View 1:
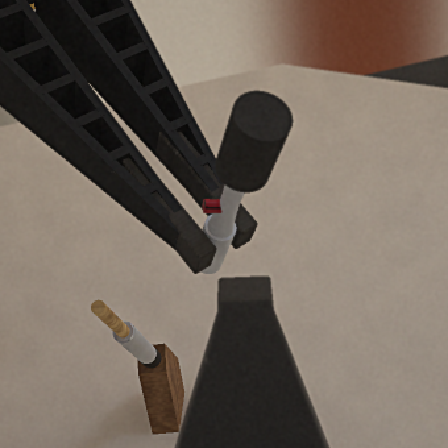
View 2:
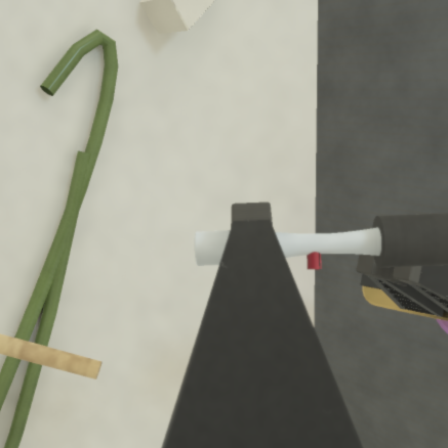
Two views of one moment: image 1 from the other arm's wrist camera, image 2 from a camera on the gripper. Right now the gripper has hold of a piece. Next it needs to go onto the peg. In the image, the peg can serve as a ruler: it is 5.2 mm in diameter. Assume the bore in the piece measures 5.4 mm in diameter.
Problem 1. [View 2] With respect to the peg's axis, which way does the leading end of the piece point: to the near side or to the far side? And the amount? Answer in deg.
10° to the far side

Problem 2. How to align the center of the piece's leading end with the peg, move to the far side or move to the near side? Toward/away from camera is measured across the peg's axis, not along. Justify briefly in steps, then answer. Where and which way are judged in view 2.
View 2: leading end at [196, 248], peg at [98, 370]
View 1: leading end at [207, 261], peg at [98, 307]
Let g be the gap along the axis, d the offset away from view 2's camera, and s the offset downward in view 2
s ≈ -39.7 mm
In view 2 it looks 14.6 mm out along the axis: 1.0 g + 0.09 d + 0.01 s = 14.6
In view 1 it looks -34.6 mm across the axis (down is positive): 0.76 d + 0.65 s = -34.6
Solving: g = 16.0 mm, d = -11.6 mm
Answer: Far side

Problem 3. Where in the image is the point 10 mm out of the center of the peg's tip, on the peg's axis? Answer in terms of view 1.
[89, 298]

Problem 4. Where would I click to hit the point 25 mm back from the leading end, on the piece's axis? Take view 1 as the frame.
[222, 220]

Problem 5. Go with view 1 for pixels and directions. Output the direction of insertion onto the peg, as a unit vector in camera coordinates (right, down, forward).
[0.11, 0.25, 0.96]

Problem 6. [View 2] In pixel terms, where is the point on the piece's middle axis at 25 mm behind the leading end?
[286, 245]

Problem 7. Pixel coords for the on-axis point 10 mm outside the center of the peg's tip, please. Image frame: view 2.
[133, 379]

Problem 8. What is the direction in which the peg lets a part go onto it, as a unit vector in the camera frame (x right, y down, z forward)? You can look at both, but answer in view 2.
[-0.95, -0.29, -0.10]

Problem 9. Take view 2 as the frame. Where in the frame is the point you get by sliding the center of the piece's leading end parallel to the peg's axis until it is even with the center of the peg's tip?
[139, 231]

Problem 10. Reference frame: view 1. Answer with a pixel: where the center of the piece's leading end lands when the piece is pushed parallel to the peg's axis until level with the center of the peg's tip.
[213, 277]
